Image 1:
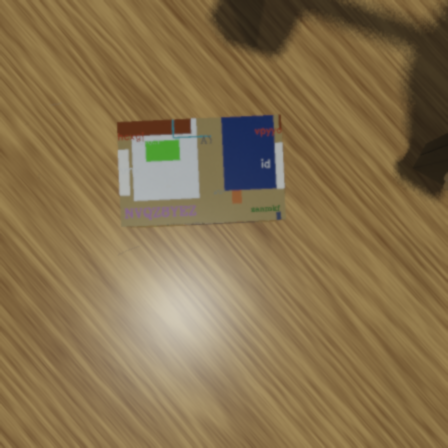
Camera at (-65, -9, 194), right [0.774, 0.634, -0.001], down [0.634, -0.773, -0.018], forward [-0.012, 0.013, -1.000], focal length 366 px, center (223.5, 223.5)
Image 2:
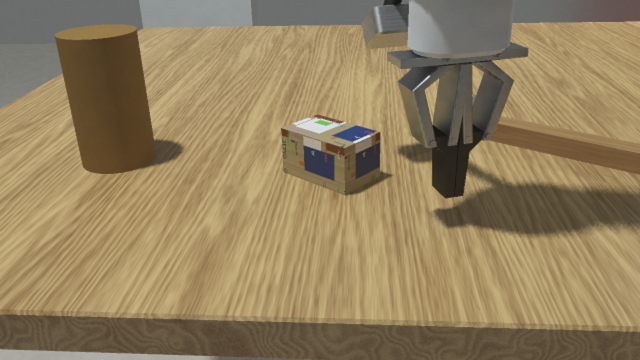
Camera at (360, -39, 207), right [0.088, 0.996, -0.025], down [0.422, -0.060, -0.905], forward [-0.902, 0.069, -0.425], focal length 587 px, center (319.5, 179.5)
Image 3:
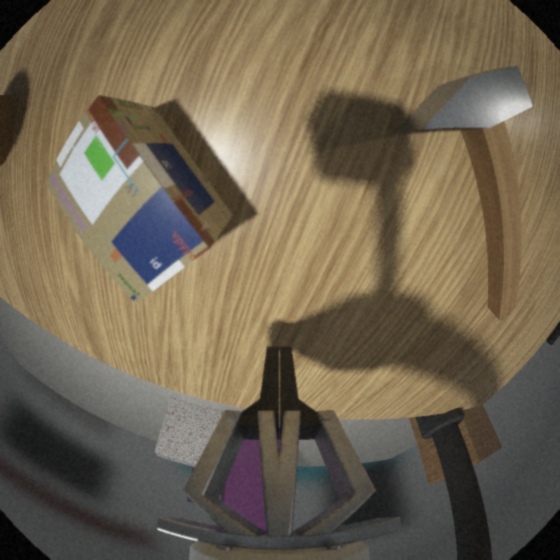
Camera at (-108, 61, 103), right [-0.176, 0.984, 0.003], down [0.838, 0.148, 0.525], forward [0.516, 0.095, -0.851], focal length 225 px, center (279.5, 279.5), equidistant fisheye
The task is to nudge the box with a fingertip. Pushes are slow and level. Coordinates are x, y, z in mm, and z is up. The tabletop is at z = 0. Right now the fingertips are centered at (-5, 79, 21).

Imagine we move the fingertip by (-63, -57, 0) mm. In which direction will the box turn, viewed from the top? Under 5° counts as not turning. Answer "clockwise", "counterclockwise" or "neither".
neither
